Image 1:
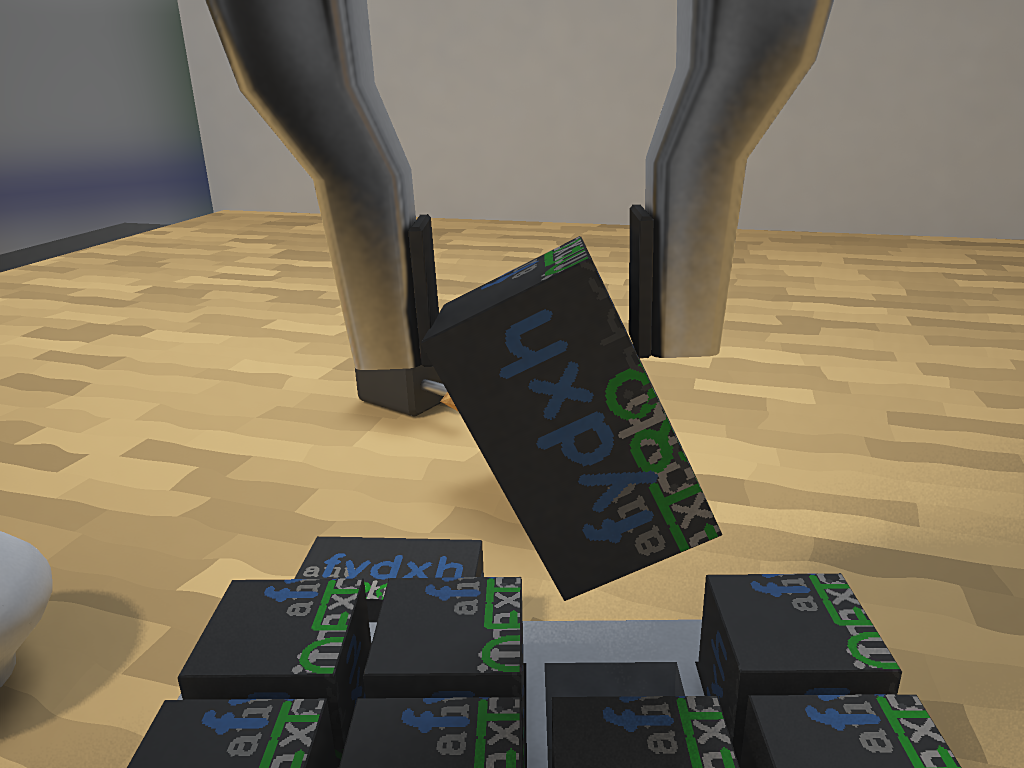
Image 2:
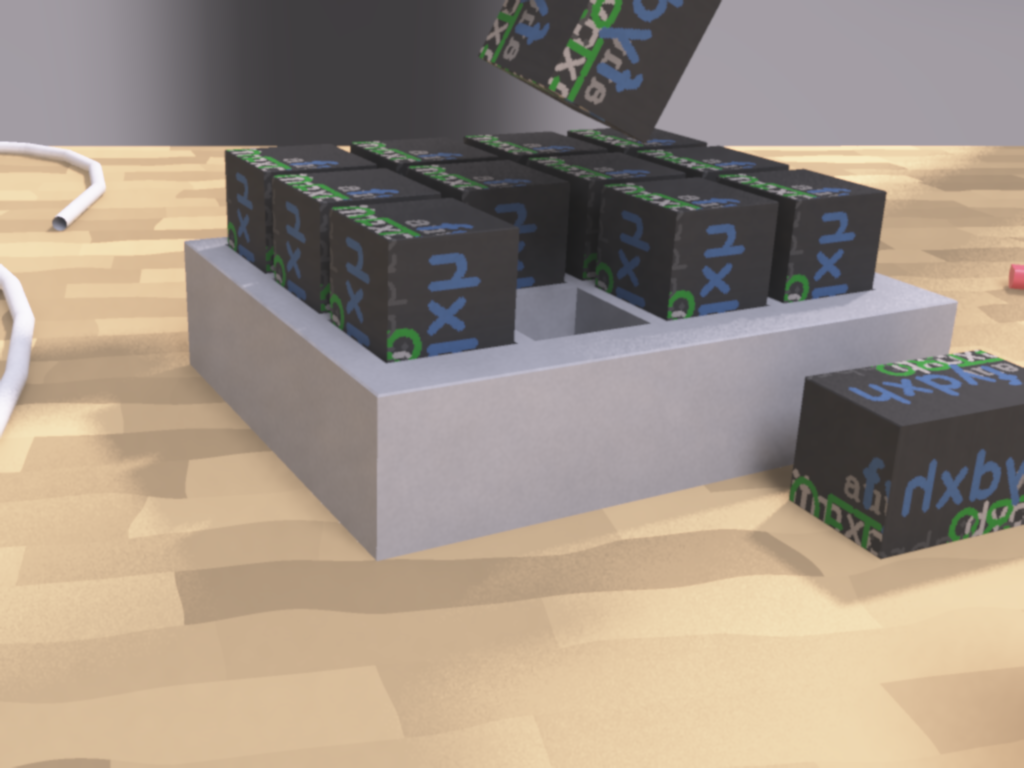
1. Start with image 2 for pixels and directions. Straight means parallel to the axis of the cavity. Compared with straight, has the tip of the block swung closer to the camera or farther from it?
closer

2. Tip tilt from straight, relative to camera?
10° toward the camera.

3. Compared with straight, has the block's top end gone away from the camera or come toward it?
Away

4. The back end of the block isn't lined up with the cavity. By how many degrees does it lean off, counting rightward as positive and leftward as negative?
+25°

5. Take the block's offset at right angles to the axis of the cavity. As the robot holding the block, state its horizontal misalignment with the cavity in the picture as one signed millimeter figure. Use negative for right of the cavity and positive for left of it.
+1.5 mm

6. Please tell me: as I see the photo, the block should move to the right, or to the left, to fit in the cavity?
To the right

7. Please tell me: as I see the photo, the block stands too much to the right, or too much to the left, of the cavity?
Too much to the left
